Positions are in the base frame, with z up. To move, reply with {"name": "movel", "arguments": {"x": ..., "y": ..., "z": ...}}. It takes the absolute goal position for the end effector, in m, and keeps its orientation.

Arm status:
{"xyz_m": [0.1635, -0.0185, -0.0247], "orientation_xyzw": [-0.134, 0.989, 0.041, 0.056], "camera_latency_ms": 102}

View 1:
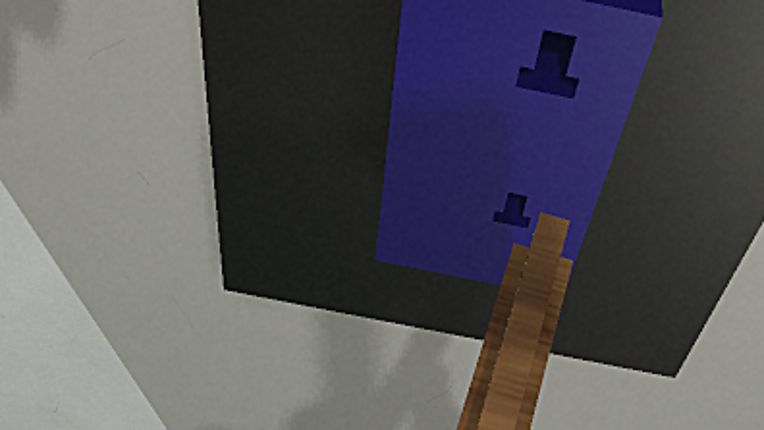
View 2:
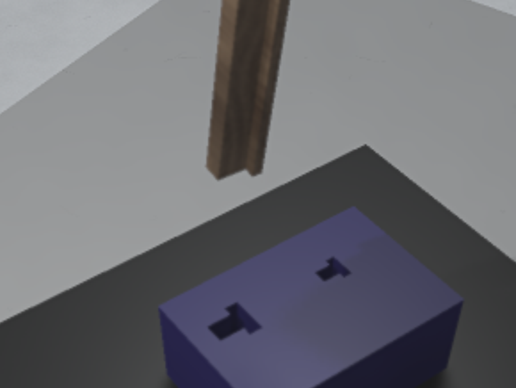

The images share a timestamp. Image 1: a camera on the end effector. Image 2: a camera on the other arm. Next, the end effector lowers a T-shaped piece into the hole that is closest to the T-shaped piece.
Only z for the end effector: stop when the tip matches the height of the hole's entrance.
{"name": "movel", "arguments": {"x": 0.1635, "y": -0.0185, "z": -0.0683}}
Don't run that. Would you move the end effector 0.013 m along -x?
{"name": "movel", "arguments": {"x": 0.1505, "y": -0.0185, "z": -0.0247}}
